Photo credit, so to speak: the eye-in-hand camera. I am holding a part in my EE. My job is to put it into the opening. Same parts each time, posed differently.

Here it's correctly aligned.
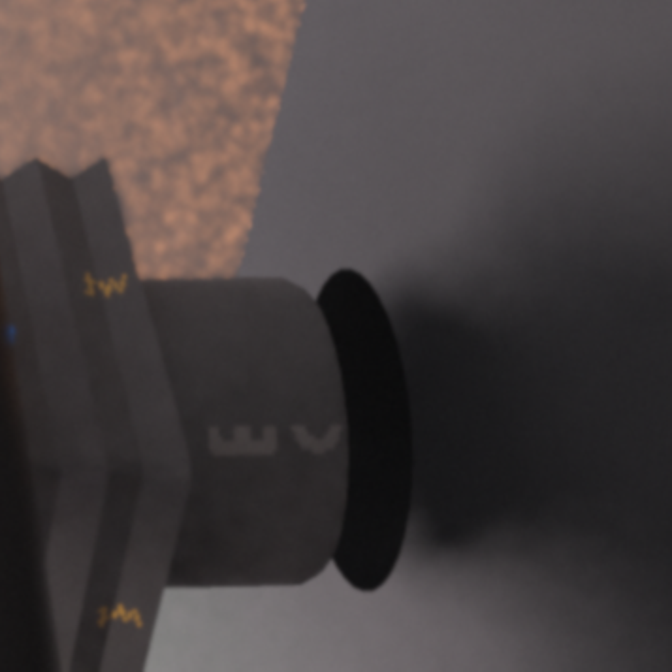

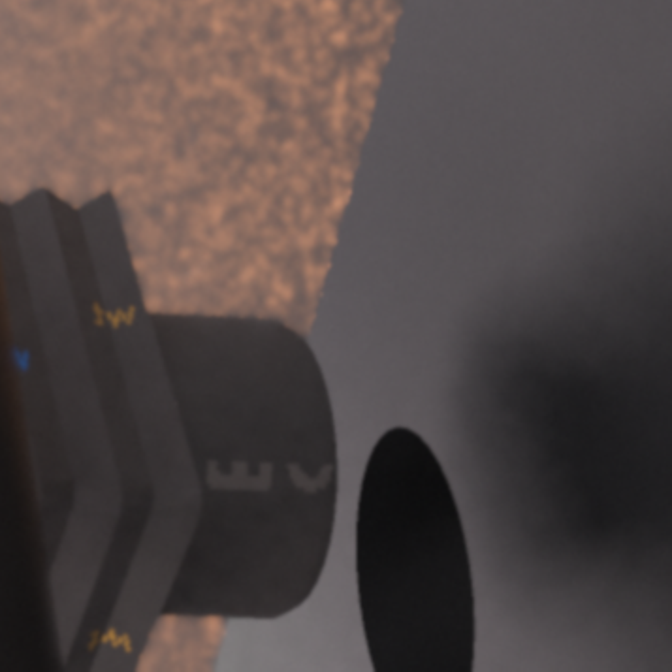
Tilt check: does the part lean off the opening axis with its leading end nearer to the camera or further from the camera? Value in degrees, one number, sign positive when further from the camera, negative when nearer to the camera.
5

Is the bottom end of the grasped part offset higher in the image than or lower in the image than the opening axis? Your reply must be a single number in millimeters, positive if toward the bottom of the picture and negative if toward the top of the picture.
-5

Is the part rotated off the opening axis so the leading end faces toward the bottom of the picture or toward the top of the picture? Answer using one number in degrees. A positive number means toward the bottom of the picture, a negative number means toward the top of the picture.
3

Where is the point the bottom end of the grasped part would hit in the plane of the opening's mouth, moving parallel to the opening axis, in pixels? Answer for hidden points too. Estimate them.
(402, 464)

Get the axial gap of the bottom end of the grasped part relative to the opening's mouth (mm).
5

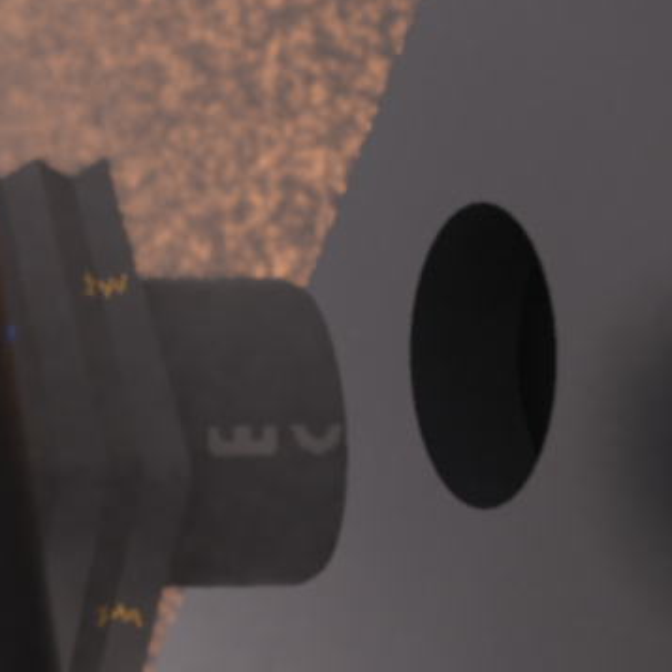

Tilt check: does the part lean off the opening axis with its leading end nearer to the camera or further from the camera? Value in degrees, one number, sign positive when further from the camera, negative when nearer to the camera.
-4

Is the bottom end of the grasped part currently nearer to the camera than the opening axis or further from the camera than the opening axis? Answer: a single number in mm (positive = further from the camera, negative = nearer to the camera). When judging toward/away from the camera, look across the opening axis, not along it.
-2

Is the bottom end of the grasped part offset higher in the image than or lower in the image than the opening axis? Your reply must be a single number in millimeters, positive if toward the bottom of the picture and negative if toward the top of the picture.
3

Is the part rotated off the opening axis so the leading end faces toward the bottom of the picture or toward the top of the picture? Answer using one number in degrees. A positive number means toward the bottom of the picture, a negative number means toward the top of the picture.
-3

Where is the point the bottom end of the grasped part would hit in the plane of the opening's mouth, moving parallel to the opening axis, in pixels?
(506, 436)

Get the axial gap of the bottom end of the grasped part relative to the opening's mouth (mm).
9

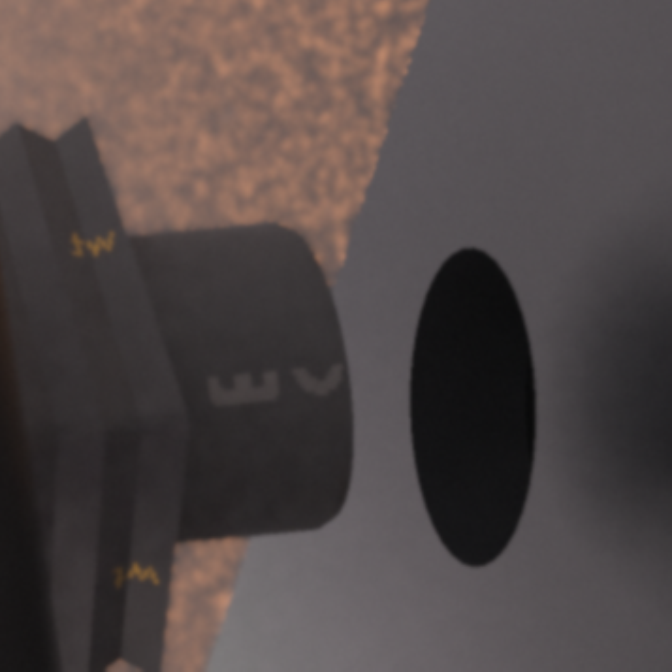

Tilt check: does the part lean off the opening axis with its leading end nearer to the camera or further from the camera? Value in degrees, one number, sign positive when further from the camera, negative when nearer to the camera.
-2

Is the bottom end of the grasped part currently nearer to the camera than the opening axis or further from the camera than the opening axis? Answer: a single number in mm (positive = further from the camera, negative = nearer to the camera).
-2

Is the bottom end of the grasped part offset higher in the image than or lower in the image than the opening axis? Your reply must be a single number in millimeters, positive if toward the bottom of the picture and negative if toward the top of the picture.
-1

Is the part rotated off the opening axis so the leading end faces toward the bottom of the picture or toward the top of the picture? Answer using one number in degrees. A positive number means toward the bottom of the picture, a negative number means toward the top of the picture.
-8

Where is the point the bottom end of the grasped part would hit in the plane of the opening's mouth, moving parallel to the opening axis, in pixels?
(483, 378)

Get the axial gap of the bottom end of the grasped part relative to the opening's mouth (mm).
7

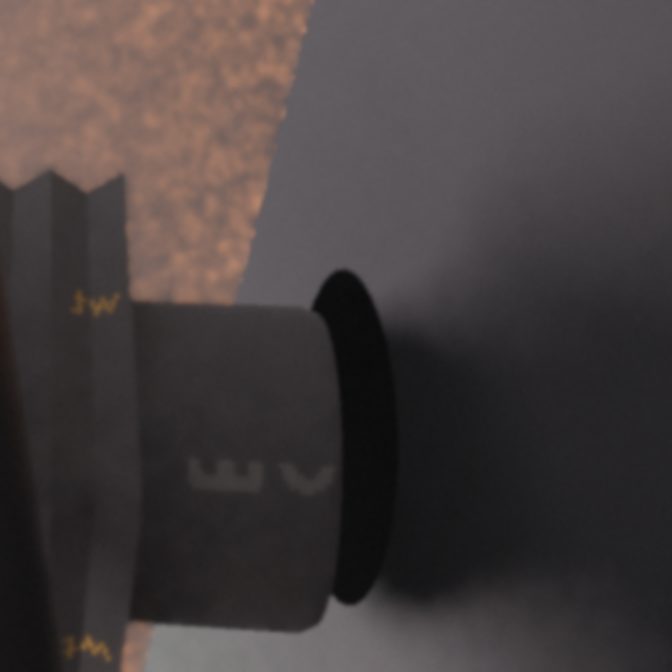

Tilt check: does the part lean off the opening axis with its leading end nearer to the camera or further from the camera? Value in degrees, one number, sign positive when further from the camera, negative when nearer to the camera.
-7

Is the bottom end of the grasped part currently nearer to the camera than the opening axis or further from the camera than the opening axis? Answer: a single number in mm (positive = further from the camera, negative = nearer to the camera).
-1

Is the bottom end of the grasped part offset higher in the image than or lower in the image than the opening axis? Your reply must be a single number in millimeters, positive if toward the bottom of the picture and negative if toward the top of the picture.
1

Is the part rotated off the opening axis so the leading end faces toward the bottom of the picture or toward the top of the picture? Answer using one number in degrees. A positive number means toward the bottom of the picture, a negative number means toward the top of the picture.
1

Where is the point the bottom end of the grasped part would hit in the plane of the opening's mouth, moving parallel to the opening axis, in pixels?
(350, 469)

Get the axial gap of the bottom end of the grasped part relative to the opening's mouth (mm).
1
